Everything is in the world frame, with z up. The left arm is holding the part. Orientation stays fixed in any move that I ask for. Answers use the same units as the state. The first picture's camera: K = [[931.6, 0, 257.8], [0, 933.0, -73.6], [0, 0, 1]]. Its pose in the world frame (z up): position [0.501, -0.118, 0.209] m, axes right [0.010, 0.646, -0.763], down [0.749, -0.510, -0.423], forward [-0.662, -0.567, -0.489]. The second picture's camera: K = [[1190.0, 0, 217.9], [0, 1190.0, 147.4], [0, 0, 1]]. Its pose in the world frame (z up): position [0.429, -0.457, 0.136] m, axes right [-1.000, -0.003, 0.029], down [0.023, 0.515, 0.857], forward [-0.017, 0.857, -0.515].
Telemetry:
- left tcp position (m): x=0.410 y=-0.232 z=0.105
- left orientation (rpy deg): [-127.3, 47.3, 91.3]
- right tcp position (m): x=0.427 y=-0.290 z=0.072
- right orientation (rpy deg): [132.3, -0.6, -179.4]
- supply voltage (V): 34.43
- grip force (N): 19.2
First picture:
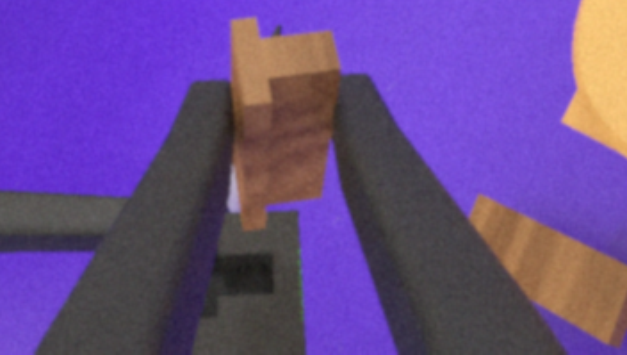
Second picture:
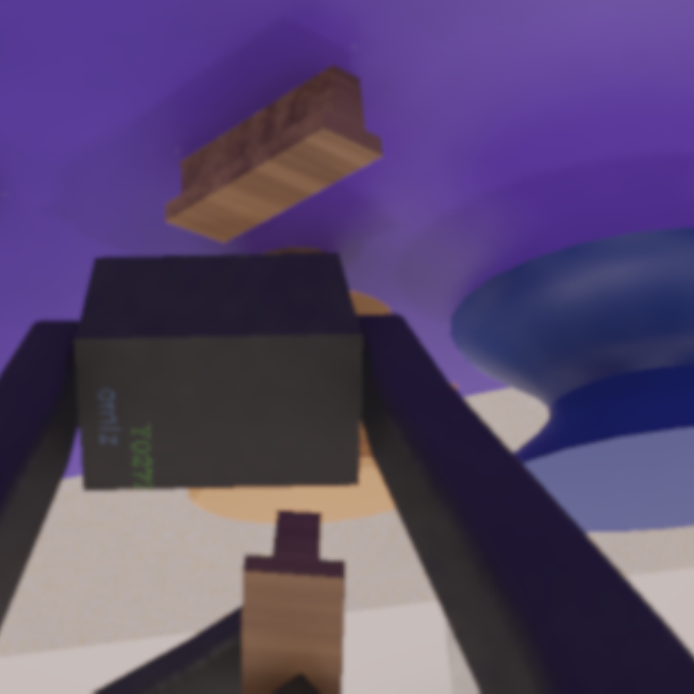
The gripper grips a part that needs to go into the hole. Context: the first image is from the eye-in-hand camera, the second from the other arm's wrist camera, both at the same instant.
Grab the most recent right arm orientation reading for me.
[132.3, -0.6, -179.4]

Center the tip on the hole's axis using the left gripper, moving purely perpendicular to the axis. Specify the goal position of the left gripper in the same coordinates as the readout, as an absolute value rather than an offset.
x=0.418 y=-0.239 z=0.113
